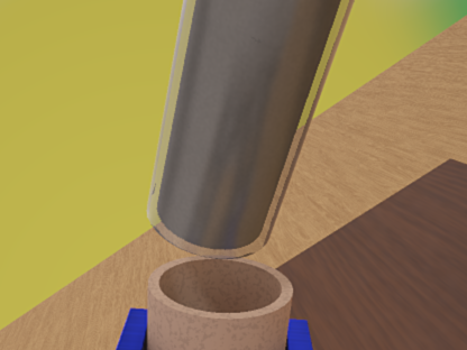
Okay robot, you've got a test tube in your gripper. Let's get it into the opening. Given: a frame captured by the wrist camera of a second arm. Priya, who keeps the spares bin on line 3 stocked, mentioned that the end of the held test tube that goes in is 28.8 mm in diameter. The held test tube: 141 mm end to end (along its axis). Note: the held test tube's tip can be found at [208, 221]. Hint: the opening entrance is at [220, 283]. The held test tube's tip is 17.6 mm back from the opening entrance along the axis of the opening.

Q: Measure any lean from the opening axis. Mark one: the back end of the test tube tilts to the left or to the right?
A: right
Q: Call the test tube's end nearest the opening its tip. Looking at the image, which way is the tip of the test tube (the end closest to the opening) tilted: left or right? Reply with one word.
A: left
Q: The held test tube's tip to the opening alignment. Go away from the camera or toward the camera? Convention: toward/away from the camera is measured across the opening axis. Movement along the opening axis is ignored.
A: Away
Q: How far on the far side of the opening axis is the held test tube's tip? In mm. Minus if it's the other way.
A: -4.2
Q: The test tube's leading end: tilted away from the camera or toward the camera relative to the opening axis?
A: Away
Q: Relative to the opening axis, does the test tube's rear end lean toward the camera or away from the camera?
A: Toward
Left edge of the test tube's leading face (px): [152, 210]
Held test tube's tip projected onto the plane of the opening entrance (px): [204, 290]
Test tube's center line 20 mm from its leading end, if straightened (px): [213, 131]
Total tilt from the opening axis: 18.1°
